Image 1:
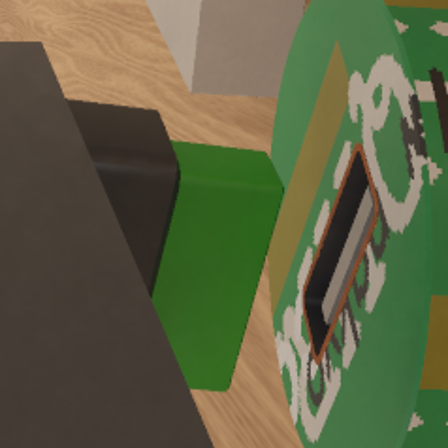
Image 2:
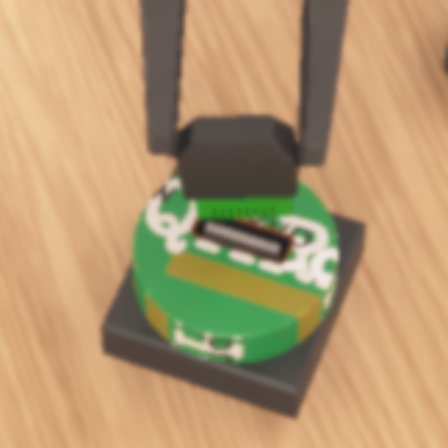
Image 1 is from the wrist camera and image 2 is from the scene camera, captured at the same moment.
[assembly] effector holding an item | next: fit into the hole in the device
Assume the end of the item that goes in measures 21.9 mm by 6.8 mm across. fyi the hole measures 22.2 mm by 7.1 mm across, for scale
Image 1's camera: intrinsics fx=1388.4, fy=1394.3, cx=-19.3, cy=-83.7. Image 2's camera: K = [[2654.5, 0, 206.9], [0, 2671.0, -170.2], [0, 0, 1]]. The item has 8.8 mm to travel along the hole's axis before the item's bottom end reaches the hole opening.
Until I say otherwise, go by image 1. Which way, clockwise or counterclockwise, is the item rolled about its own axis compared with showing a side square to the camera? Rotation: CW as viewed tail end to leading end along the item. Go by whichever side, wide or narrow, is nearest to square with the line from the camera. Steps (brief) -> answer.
Across its leading end, its midline runs from (219, 372) to (276, 167)
Square to the camera, that would run from (239, 400) to (254, 150)
So it's rolled about 33° clockwise
Final answer: Clockwise
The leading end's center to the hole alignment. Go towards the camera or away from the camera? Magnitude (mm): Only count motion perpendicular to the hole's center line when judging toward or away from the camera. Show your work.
Image 1: leading end at (246, 272), hole at (337, 257)
Image 2: leading end at (245, 206), hole at (242, 235)
Let g be the gap along the axis, d the offset away from image 1's camera, and s the offset downward in image 1
s ≈ 1.8 mm
In image 1 it looks 7.9 mm out along the axis: 0.95 g + 0.31 d = 7.9
In image 2 it looks 6.6 mm out along the axis: 0.53 g - 0.72 d + 0.44 s = 6.6
Solving: g = 8.8 mm, d = -1.6 mm
Final answer: 1.6 mm away
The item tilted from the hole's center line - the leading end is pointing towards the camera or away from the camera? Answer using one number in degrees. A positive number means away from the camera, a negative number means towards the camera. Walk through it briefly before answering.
If it were straight, the item would be seen about 76° from end-on
It's seen about 71° from end-on
Its tail end leans 76 - 71 = 5° towards the camera, so its leading end points away from the camera
Final answer: +5
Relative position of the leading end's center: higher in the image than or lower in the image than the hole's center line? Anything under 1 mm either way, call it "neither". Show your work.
Leading end at (246, 272), hole at (337, 257)
Gap along the axis ≈ 8.8 mm
Pushed straight in, it lands at (343, 277)
Its miss has a component of 19.9 px down in the image
Scale that way ≈ 11.34 px/mm
Offset = 19.9 / 11.34 = 1.8 mm
Final answer: Lower
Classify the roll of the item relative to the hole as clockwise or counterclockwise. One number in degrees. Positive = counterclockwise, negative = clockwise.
+18
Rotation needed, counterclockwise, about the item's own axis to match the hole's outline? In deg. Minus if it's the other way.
-18
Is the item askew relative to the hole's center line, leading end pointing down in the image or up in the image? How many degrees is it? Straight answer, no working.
3 degrees down
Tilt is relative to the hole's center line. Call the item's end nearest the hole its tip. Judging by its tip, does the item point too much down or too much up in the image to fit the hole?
down
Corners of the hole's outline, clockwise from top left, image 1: (359, 146), (377, 209), (317, 361), (303, 298)
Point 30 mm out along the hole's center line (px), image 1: (12, 241)
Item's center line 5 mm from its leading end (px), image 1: (193, 267)
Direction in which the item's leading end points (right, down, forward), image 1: [0.98, 0.14, 0.12]
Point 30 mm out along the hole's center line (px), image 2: (242, 162)
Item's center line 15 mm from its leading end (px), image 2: (238, 166)
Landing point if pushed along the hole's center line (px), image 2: (245, 227)
